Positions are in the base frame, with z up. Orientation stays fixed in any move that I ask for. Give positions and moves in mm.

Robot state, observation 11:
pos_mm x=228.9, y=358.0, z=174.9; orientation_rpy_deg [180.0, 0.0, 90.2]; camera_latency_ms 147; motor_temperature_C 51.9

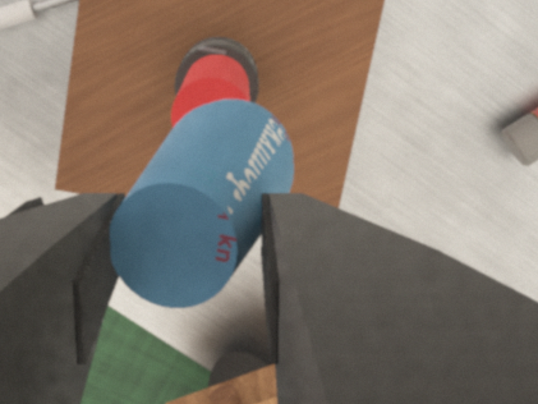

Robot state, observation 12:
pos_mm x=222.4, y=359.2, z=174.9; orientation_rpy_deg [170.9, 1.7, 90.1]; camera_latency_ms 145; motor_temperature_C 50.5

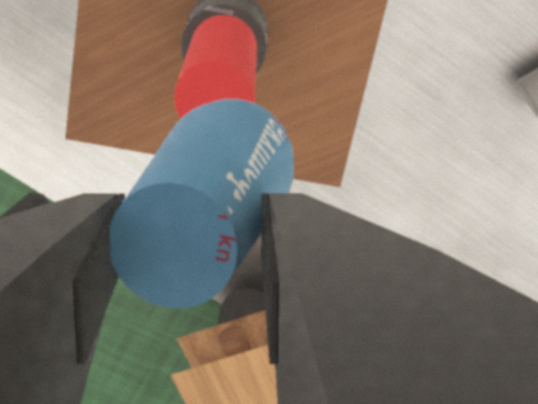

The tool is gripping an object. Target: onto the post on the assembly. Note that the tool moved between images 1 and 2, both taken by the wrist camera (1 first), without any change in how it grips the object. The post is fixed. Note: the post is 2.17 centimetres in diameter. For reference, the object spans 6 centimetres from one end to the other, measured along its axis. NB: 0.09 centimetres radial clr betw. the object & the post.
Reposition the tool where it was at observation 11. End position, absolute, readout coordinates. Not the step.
x=228.9, y=358.0, z=174.9
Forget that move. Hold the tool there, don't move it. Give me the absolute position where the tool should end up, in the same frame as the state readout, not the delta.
x=222.4, y=359.2, z=174.9
